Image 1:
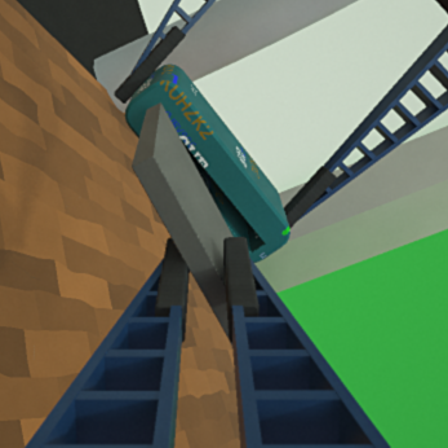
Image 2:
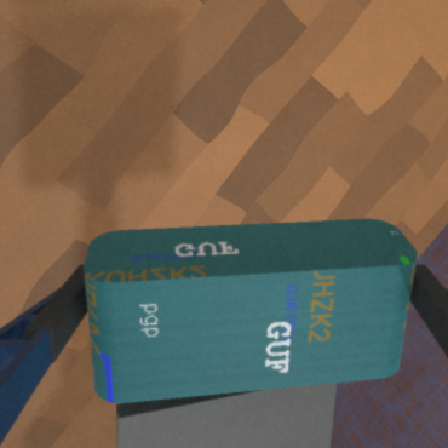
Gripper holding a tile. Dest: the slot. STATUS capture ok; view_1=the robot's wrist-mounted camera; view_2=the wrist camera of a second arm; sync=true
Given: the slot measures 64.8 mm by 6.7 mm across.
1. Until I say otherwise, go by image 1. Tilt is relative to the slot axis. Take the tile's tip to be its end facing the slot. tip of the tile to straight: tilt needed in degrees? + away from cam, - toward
-5°
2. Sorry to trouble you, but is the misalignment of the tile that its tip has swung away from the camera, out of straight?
Yes
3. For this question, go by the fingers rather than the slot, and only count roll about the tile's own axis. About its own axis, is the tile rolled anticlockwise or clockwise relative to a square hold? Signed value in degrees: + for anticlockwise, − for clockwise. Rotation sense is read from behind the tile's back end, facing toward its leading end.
27
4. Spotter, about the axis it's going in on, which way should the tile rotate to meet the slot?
Counterclockwise
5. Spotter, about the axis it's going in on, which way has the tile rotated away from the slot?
Clockwise
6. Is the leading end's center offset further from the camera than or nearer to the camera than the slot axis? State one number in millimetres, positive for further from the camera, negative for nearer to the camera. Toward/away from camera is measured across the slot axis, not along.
-4.8
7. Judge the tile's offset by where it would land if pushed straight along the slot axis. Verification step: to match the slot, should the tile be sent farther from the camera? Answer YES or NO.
YES
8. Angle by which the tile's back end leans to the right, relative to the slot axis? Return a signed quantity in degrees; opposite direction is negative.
3
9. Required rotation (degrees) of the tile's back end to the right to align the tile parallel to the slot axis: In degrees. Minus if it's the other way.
-3
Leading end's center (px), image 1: [196, 185]
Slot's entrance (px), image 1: [206, 186]
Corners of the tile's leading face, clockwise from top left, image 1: [146, 109], [160, 102], [244, 256], [230, 263]
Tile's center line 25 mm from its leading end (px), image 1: [200, 208]
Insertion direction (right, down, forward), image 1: [0.01, -0.28, 0.96]
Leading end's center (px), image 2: [232, 388]
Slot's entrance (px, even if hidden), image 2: [255, 352]
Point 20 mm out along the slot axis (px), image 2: [253, 408]
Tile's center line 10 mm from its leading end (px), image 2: [231, 418]
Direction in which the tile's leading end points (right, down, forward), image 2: [0.05, -0.96, -0.26]
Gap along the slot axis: 11.8 mm
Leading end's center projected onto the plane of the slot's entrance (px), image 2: [233, 354]
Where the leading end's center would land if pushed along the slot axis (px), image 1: [197, 173]
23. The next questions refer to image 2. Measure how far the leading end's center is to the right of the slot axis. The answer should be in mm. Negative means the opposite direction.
-5.9
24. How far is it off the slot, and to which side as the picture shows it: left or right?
5.9 mm to the left
